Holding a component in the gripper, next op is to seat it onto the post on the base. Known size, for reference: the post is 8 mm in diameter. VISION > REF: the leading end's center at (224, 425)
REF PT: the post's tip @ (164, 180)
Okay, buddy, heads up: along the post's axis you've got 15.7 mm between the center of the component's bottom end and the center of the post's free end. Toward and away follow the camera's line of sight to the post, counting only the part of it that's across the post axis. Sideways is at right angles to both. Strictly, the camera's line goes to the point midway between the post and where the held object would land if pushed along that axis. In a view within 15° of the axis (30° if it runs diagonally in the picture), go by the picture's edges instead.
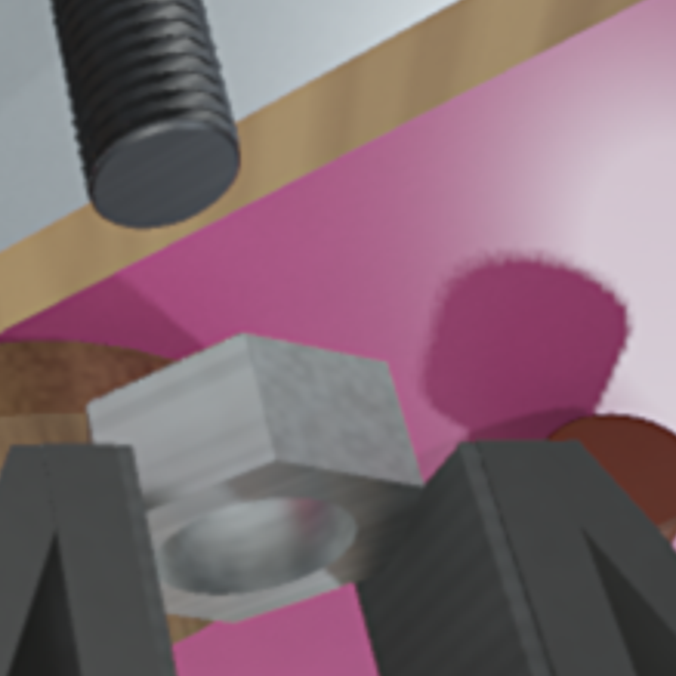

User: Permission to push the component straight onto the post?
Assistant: Yes. It's lined up and straight, so slide it straight on.
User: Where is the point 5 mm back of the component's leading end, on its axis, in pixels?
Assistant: (245, 515)
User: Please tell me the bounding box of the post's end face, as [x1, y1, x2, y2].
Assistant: [89, 124, 242, 231]
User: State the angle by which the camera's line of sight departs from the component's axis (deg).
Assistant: 58°
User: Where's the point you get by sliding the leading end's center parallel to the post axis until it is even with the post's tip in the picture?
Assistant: (167, 177)
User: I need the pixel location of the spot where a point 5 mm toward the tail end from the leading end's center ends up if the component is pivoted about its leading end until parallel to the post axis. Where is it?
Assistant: (244, 515)
